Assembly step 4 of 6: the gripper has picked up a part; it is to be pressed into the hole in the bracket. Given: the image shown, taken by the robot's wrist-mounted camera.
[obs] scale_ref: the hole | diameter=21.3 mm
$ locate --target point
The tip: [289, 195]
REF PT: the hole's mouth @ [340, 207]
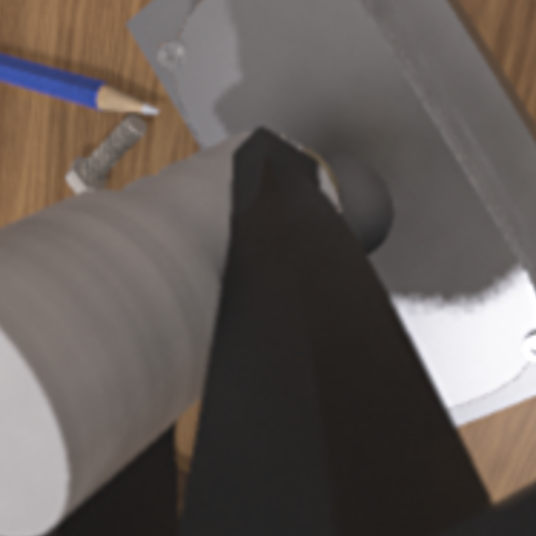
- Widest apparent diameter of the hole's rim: 111 px
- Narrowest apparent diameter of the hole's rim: 98 px
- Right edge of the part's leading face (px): [340, 203]
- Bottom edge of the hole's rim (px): [338, 258]
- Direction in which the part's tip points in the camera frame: [0.46, -0.17, 0.87]
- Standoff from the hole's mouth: 10.8 mm
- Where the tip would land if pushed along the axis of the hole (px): [313, 178]
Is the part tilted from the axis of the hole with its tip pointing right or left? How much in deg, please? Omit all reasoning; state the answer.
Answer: Right, 0.4°
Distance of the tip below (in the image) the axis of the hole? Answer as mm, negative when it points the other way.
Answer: -4.9
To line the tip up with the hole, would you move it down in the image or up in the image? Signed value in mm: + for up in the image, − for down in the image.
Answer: -4.9
